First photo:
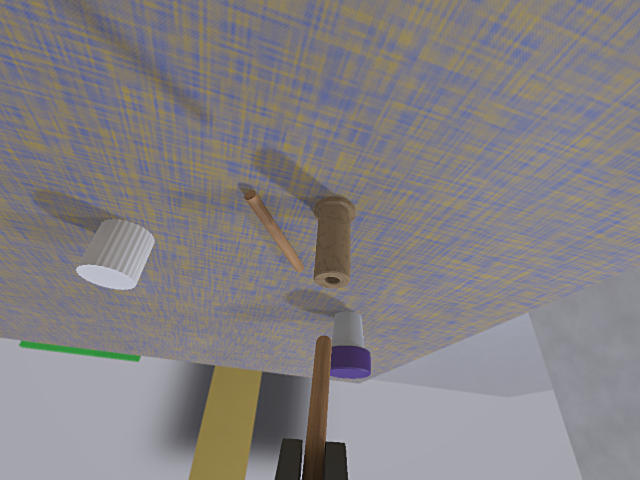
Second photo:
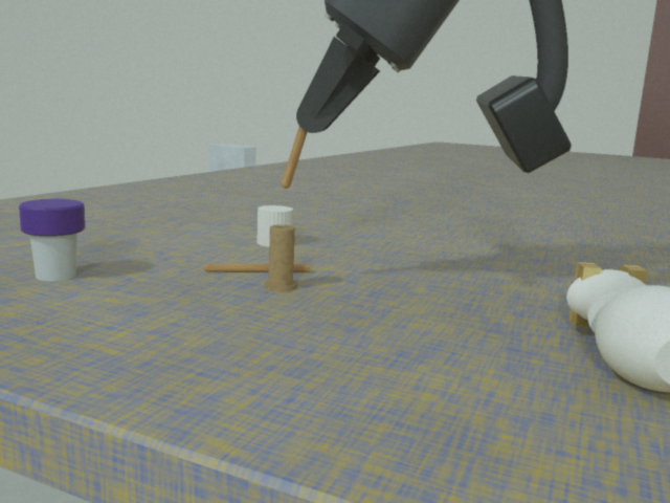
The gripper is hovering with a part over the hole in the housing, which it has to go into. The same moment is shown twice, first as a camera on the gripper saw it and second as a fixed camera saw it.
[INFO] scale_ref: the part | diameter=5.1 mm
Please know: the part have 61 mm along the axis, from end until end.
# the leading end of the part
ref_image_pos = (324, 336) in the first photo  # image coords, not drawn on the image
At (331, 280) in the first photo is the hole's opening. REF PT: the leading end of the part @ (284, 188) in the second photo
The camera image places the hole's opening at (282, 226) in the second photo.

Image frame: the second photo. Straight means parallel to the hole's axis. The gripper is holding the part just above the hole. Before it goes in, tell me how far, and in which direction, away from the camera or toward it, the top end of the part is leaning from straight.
2 degrees, toward the camera
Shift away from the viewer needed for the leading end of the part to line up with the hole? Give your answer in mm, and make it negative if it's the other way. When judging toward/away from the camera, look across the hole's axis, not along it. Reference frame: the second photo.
-1.5
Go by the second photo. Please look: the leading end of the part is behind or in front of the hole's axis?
Behind
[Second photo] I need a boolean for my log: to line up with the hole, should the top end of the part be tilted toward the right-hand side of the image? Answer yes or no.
no
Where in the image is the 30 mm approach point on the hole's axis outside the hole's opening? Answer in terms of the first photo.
(327, 367)
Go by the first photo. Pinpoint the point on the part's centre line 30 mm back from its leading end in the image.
(315, 439)
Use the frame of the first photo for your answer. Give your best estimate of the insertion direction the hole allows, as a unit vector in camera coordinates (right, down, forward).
[0.06, -0.82, 0.56]
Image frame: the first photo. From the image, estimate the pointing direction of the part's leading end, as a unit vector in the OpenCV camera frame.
[0.08, -0.64, 0.76]
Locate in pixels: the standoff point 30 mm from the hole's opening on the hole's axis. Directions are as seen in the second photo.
(284, 170)
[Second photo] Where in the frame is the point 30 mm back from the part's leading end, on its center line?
(302, 133)
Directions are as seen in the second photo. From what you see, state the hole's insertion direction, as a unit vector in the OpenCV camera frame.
[-0.05, 0.97, 0.22]
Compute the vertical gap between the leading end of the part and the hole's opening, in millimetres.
20.5 mm
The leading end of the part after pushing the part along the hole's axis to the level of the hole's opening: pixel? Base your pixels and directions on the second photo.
(283, 226)
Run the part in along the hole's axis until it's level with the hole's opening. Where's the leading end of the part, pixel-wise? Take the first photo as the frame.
(327, 280)
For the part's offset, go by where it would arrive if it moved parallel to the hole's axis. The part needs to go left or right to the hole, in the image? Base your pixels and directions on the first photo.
Right
